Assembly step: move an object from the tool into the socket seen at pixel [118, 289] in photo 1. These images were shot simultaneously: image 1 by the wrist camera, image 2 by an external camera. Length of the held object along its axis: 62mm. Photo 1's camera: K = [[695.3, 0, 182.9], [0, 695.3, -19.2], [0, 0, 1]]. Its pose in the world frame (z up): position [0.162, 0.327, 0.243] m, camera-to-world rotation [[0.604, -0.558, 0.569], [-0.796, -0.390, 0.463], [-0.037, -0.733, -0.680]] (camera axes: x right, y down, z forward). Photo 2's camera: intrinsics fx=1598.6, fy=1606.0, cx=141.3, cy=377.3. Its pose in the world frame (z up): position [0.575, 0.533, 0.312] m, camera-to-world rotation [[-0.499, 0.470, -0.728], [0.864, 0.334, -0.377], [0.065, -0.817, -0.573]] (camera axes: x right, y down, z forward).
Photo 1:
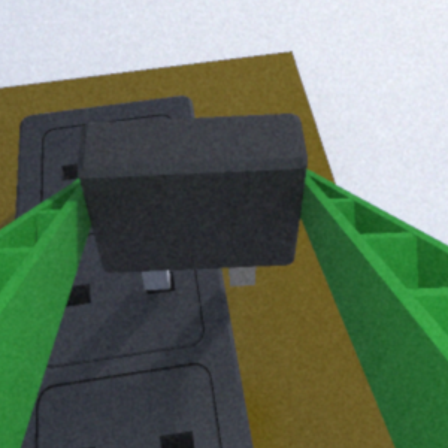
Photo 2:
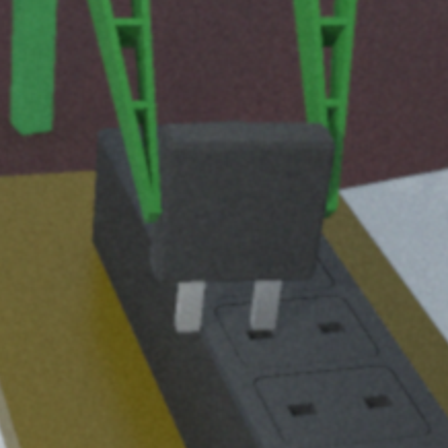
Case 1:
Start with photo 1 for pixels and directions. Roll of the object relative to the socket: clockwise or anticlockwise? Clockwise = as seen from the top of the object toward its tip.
clockwise

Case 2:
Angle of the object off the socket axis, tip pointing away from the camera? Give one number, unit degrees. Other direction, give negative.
-1
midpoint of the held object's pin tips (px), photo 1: (199, 280)
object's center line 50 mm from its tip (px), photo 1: (193, 173)
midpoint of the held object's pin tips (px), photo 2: (224, 327)
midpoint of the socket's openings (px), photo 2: (295, 330)
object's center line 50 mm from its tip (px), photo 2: (243, 172)
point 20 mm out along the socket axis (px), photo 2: (304, 271)
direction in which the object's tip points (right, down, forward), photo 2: [-0.07, 0.81, 0.58]
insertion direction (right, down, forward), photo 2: [-0.07, 0.82, 0.57]
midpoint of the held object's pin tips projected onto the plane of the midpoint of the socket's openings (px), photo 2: (224, 333)
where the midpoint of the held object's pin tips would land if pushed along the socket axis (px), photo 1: (199, 284)

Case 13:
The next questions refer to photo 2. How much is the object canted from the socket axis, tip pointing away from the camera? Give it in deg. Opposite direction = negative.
1

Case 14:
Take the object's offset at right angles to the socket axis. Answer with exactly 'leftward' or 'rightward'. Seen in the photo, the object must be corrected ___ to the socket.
rightward

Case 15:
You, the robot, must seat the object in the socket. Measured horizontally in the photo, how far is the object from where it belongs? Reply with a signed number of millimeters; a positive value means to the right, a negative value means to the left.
-20.4 mm

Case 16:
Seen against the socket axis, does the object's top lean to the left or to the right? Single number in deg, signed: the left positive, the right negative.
0
